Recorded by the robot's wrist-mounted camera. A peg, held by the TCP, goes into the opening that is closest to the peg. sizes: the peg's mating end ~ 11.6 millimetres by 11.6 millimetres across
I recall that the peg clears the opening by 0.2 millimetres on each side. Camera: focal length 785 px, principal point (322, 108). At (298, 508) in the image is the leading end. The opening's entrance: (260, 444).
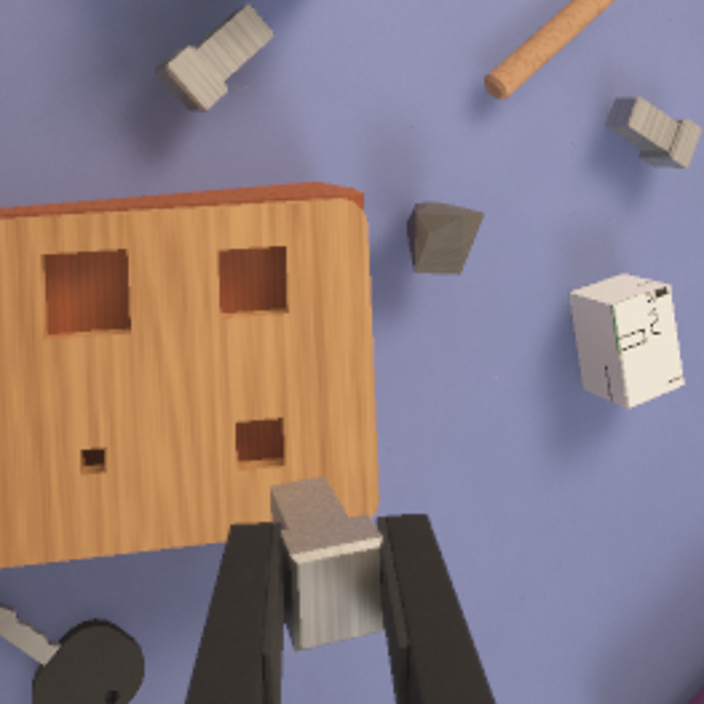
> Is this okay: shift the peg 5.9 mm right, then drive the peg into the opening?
Not yet. That move goes the wrong way. Swing the peg's tail end 7 degrees left, pivoting on its leading end. Move the peg 5.9 mm left. Then guide it straight in.

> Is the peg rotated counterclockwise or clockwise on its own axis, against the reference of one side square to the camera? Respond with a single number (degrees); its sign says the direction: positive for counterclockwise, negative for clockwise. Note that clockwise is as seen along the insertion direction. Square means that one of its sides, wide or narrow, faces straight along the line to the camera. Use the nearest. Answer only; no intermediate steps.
-22
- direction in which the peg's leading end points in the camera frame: [-0.26, 0.01, 0.97]
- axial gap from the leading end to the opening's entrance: 34.0 mm
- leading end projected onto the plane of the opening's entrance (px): (283, 439)
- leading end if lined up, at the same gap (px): (270, 513)
